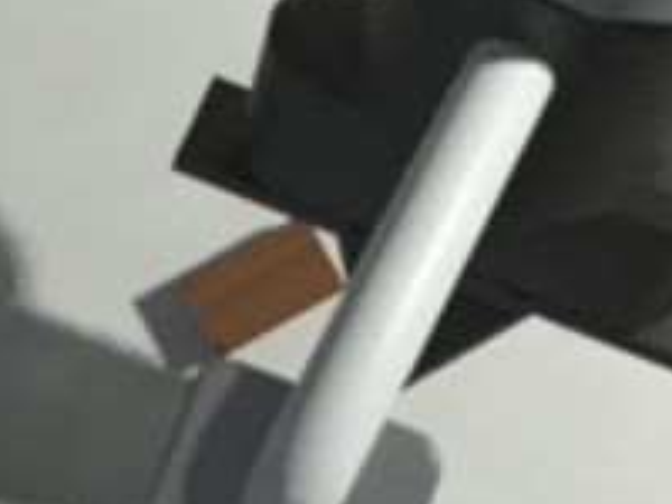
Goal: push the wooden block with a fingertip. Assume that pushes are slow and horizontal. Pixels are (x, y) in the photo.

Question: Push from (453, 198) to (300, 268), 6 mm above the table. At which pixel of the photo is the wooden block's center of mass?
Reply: (262, 286)

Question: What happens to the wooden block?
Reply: It slides along with almost no turn.
